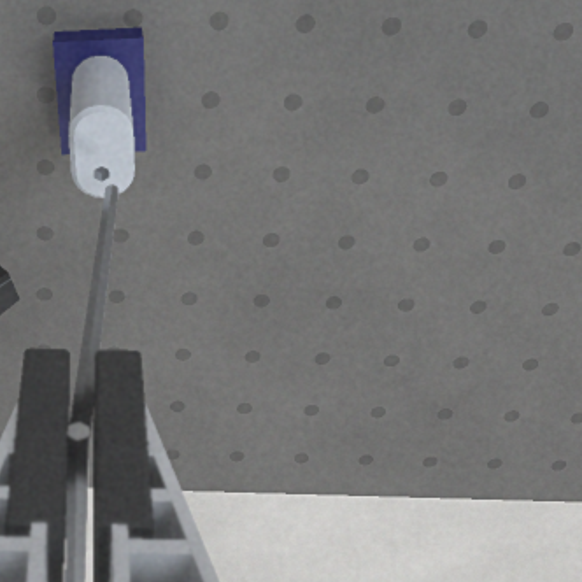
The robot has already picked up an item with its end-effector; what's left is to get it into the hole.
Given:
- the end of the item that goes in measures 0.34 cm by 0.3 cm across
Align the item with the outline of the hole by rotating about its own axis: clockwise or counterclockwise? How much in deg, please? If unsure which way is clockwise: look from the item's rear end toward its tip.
Can't tell exactly from this view: probably between 16° clockwise and 18° counterclockwise. A closer look or another angle would help.
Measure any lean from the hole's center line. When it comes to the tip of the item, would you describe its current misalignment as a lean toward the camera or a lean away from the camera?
Away
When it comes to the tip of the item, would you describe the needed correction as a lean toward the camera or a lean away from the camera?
Toward
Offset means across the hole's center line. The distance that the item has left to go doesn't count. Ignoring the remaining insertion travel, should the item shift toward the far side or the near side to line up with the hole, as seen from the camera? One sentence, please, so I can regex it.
It should shift toward the far side.
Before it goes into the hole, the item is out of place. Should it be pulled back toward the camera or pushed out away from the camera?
Pushed out
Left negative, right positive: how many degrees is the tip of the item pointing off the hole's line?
4°
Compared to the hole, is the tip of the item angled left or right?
Right.
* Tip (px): (112, 190)
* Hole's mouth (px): (101, 173)
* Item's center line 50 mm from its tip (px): (94, 319)
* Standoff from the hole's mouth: 10.5 mm
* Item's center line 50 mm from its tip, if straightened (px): (117, 337)
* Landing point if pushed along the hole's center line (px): (111, 168)
